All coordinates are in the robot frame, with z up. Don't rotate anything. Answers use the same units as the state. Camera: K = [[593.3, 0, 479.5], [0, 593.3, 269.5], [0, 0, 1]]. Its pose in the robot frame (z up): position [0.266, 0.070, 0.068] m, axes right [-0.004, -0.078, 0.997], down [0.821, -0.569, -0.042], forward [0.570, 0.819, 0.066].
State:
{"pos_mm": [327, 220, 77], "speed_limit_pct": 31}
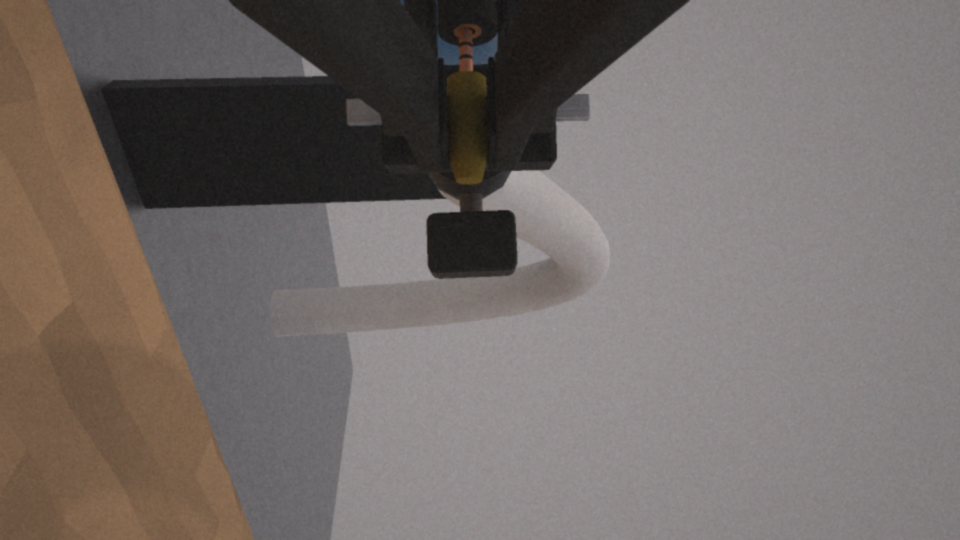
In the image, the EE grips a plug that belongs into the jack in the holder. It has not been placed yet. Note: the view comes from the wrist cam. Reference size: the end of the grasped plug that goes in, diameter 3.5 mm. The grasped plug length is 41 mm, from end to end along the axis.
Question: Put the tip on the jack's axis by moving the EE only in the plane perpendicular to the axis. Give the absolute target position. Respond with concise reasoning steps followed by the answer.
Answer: Now at [327, 220, 77]
Move by [1, 1, 1]
x: 327 + 1 = 328
y: 220 + 1 = 221
z: 77 + 1 = 78
Answer: [328, 221, 78]
